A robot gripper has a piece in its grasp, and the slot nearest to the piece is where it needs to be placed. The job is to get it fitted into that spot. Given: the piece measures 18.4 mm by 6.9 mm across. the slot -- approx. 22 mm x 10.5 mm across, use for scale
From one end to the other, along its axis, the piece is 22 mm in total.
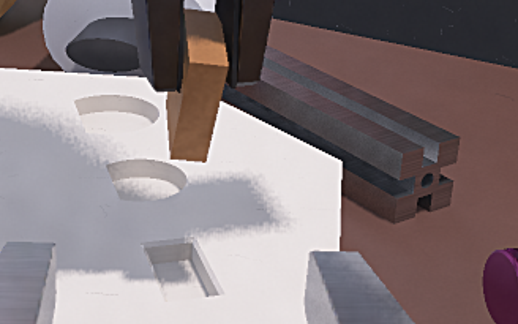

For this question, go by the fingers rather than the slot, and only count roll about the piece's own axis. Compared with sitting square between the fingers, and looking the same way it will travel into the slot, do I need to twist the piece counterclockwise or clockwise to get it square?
counterclockwise

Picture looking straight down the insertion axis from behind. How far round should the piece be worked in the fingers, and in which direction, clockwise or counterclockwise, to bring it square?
10° counterclockwise

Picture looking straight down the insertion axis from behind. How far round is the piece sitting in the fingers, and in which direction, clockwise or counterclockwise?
10° clockwise

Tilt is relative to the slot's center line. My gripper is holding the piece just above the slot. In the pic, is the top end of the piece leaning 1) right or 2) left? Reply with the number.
1

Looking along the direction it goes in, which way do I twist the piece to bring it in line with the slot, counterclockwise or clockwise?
Twist it 9° counterclockwise.

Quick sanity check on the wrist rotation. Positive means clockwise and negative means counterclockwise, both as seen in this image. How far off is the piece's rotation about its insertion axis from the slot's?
9°

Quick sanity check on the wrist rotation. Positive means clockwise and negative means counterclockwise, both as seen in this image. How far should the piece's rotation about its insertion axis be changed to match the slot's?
-9°

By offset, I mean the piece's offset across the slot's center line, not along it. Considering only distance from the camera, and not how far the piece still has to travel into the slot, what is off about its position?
It is too far from the camera

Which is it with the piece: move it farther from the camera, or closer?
Move it closer to the camera, 1.9 mm.

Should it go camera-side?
Yes.

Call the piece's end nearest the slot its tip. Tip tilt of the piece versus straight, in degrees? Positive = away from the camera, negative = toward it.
+13°
